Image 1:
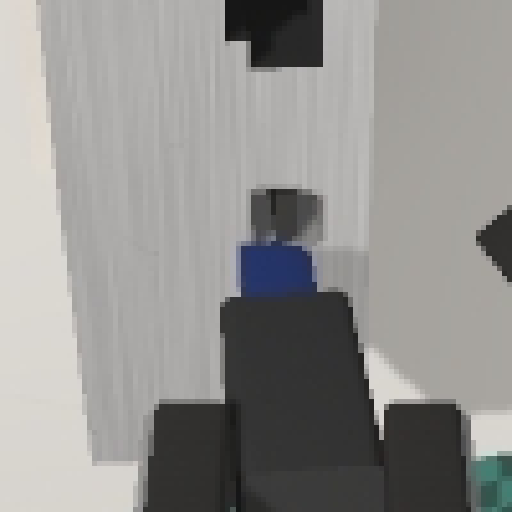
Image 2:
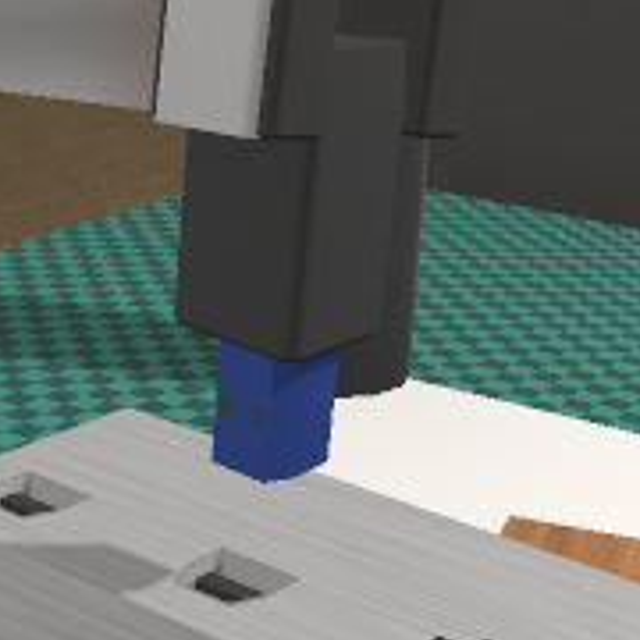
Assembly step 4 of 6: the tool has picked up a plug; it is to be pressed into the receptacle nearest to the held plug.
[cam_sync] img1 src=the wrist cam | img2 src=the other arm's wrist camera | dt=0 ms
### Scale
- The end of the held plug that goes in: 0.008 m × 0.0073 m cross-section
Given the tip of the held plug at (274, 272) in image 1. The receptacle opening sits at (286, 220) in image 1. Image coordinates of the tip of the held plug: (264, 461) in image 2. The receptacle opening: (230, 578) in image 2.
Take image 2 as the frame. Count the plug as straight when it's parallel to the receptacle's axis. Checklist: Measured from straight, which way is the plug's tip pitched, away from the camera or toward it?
The tip is pitched 2° away from the camera.

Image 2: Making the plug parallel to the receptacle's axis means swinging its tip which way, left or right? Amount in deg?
right, 2 degrees

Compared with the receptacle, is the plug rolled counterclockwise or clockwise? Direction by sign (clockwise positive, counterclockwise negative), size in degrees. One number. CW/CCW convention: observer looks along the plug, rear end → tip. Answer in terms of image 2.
0

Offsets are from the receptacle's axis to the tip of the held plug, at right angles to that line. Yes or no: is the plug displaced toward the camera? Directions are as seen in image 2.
No

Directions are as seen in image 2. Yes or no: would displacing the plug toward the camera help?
Yes

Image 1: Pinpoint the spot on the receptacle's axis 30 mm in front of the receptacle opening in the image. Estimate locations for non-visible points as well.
(317, 410)

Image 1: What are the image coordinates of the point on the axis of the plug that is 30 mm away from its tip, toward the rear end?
(305, 472)

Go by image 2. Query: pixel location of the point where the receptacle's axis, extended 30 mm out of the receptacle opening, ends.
(243, 242)

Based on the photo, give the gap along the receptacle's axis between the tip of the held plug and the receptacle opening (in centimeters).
1.1 cm

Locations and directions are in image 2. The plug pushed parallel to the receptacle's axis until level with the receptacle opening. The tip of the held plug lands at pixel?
(259, 574)

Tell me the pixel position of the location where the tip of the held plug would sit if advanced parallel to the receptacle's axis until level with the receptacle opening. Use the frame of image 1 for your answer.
(265, 211)

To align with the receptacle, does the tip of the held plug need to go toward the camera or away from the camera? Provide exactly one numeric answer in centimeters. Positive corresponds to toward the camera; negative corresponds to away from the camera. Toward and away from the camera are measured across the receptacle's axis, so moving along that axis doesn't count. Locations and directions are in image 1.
-0.2
